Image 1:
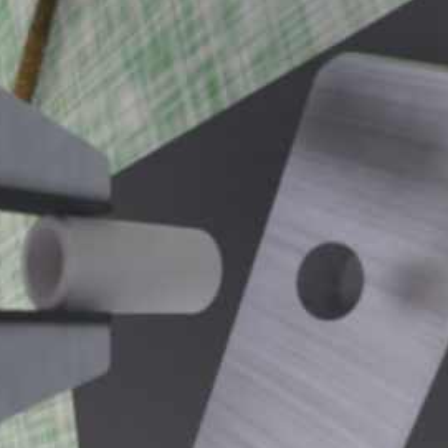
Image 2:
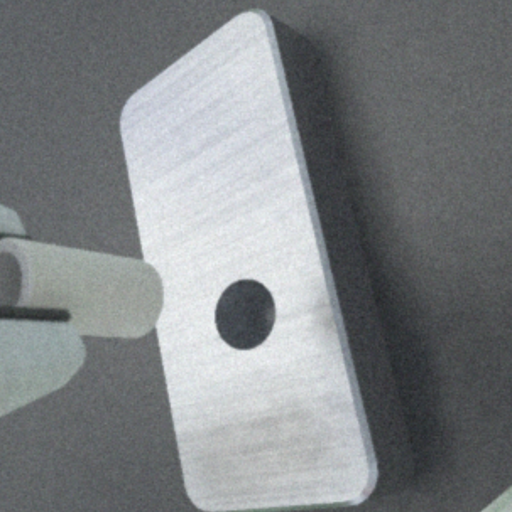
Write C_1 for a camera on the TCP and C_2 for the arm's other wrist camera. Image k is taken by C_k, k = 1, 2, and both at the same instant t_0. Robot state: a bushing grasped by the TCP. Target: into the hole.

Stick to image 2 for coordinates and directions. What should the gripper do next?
Move the bushing 1.1 mm down in the image and 1.6 mm away from the camera. Then guide it straight in.
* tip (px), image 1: [191, 271]
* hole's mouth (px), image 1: [328, 281]
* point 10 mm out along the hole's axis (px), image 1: [294, 279]
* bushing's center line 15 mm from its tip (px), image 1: [113, 266]
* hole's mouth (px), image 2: [244, 314]
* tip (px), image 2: [134, 299]
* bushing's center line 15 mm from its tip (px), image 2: [65, 291]
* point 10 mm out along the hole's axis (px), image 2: [212, 312]
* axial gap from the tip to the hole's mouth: 33.1 mm
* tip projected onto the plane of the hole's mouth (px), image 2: [251, 309]
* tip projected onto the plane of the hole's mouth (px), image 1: [320, 280]
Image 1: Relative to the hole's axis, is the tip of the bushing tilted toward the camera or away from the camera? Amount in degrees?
1° toward
